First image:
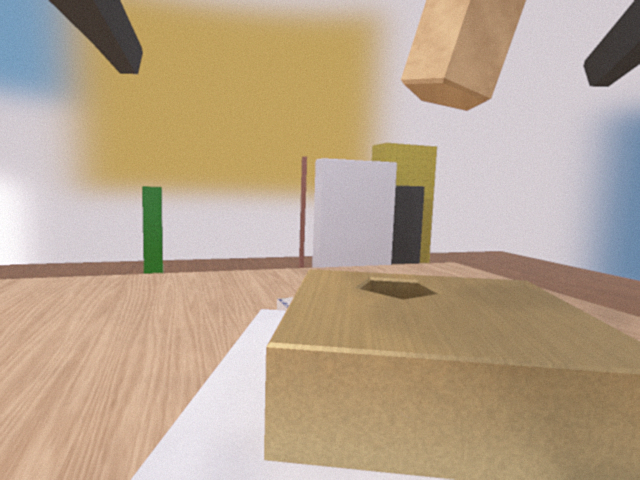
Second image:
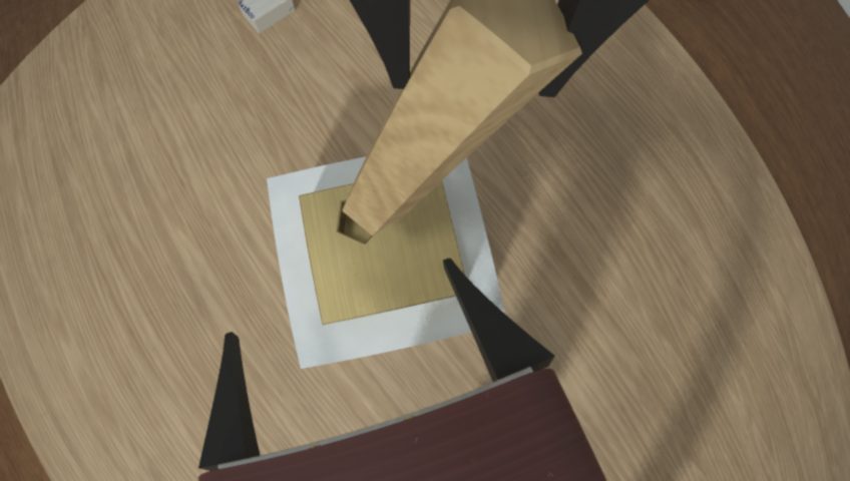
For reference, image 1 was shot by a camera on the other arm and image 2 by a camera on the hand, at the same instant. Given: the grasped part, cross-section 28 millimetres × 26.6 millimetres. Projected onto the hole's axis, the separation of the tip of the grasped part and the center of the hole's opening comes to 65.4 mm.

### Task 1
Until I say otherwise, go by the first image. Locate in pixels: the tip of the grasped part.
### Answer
[443, 96]
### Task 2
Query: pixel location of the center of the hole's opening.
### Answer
[397, 286]
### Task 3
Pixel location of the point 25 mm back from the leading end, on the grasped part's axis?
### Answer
[470, 16]
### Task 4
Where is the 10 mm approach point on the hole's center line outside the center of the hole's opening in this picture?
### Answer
[399, 259]
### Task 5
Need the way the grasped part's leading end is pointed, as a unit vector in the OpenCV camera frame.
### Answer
[-0.29, 0.95, 0.13]
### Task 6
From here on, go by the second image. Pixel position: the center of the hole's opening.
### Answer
[359, 218]
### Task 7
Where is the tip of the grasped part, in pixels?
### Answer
[373, 204]
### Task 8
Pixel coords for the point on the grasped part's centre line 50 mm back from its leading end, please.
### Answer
[404, 161]
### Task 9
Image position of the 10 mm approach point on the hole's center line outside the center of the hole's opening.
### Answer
[358, 214]
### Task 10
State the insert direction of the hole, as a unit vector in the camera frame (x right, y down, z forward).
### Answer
[-0.08, 0.16, 0.98]
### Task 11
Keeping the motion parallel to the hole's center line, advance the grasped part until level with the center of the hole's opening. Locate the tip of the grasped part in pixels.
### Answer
[378, 230]
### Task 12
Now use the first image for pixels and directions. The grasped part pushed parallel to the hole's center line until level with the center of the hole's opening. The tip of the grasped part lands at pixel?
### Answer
[429, 295]
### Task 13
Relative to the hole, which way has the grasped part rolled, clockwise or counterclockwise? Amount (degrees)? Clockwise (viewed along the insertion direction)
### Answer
Clockwise, 14 degrees
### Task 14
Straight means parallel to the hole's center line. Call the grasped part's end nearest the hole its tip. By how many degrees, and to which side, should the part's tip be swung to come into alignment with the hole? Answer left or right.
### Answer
15 degrees, right
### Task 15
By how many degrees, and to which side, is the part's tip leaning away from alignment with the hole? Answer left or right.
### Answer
15 degrees, left
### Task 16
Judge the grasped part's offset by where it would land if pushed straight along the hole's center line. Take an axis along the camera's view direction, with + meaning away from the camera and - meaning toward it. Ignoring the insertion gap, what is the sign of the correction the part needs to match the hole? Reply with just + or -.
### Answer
+
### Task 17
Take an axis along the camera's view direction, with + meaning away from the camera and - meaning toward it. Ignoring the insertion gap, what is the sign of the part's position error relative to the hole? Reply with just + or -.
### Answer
-
